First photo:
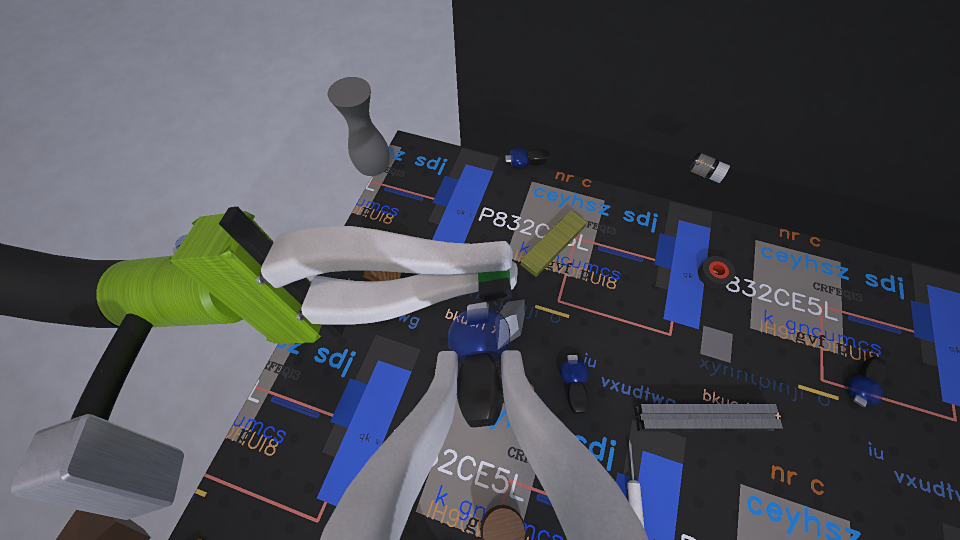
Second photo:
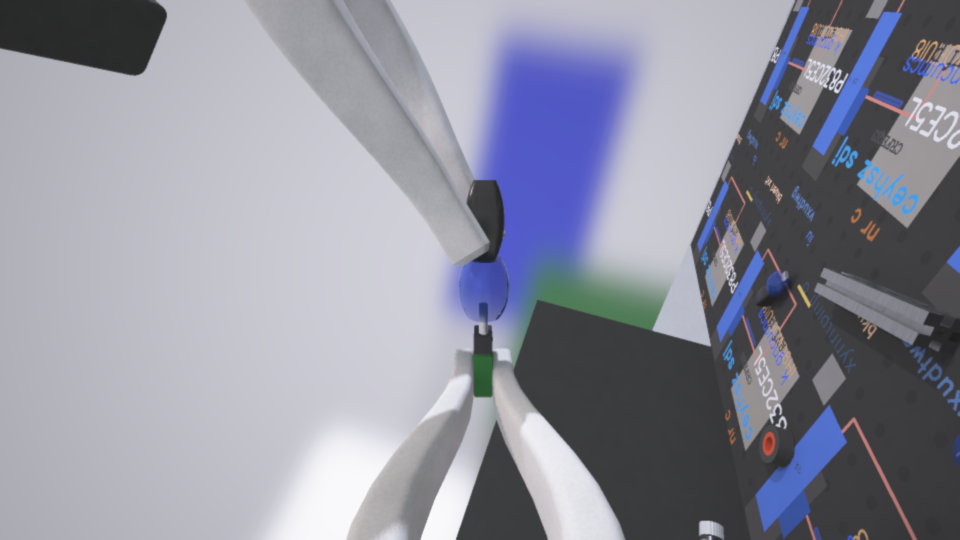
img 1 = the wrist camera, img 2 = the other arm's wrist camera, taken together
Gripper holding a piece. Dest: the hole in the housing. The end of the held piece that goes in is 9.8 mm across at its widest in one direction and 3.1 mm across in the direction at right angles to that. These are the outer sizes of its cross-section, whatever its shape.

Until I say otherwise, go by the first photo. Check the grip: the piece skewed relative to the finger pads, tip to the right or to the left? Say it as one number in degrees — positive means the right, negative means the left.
-1
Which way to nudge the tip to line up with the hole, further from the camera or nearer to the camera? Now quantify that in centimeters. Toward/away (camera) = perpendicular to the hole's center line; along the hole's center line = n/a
nearer, 0.18 cm
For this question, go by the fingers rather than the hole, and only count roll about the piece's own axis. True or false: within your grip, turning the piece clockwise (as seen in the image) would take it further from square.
False
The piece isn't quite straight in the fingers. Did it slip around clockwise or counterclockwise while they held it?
It slipped around counterclockwise, 15 degrees.
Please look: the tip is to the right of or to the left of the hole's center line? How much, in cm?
left, 0.78 cm
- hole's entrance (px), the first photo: (495, 296)
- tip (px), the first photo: (477, 305)
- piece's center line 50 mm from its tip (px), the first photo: (480, 418)
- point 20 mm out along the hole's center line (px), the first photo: (497, 336)
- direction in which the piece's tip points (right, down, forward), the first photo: [-0.03, -0.78, 0.62]
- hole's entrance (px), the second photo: (483, 330)
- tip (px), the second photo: (483, 329)
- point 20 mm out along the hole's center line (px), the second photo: (483, 277)
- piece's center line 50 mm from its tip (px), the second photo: (484, 185)
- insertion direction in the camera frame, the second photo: [0.00, 0.98, 0.19]
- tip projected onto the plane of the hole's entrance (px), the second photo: (483, 337)
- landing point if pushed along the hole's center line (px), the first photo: (477, 299)
